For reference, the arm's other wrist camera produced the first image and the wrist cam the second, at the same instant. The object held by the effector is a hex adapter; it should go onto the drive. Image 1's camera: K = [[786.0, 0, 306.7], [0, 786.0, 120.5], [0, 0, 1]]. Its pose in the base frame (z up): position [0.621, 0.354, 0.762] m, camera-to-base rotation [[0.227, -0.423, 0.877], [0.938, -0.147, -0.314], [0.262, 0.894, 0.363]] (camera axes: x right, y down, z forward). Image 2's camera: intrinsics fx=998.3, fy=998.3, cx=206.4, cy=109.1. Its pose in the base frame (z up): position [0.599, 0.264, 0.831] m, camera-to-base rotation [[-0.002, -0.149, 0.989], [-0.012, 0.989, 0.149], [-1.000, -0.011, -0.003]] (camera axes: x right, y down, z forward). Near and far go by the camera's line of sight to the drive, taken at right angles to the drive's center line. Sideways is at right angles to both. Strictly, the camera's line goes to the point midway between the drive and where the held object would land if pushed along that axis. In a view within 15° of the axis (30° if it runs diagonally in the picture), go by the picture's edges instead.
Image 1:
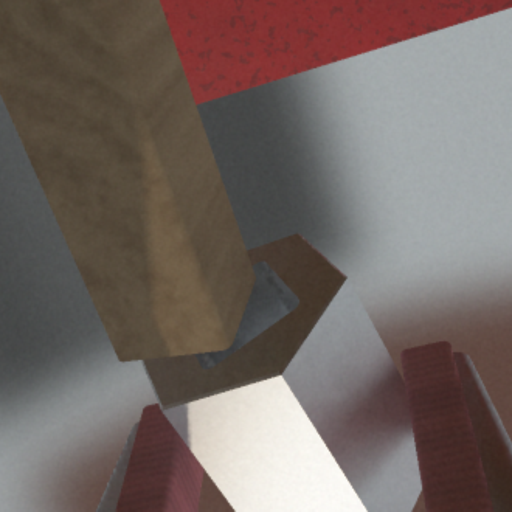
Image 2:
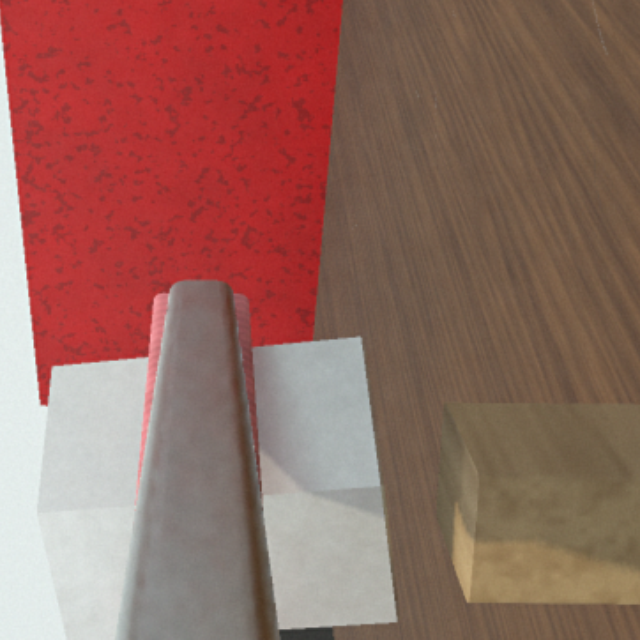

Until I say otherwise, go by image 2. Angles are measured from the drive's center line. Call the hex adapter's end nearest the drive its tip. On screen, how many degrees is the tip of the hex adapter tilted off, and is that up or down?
5°, up
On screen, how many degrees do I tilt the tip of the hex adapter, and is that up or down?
5°, down
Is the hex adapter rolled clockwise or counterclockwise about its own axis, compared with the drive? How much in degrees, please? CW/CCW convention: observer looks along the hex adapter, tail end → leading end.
34° clockwise
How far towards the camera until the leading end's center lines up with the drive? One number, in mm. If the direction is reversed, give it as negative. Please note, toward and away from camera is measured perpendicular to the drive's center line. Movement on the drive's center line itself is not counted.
7
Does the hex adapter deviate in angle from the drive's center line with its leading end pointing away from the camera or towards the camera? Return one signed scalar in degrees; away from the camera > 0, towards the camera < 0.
-9
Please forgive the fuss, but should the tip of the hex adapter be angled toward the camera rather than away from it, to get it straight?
No
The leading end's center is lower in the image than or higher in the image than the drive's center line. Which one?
higher
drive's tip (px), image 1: [190, 316]
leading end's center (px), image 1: [236, 311]
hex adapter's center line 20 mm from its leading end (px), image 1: [307, 423]
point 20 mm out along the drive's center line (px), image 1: [244, 453]
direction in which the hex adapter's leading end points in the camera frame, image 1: [-0.42, -0.82, -0.40]
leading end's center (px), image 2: [379, 465]
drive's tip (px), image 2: [455, 497]
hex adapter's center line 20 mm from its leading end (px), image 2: [180, 481]
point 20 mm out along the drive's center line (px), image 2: [235, 495]
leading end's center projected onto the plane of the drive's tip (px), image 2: [435, 465]
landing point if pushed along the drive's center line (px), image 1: [222, 273]
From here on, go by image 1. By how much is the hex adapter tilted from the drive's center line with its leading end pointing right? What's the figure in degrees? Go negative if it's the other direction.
-10
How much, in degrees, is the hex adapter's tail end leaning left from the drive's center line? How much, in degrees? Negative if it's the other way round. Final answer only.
-10
